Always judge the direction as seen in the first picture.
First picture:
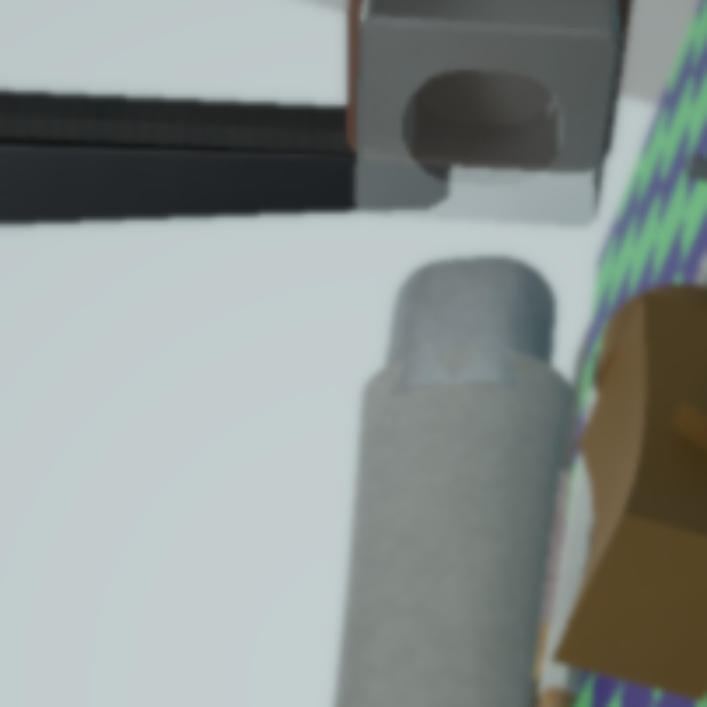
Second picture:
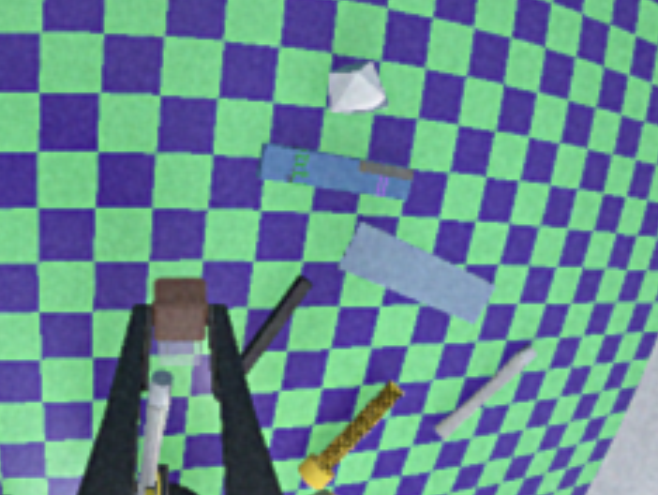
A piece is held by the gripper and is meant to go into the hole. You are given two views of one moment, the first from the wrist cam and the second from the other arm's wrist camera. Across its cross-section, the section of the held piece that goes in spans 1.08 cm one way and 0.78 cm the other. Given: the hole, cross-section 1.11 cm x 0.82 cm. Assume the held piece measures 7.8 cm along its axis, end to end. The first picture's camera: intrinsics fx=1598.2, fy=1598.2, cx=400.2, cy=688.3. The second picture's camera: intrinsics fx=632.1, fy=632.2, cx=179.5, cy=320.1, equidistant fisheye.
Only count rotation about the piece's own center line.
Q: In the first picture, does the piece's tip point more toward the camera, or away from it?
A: Away
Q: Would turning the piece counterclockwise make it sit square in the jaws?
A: No
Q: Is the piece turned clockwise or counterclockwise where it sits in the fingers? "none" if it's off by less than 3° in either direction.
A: Counterclockwise
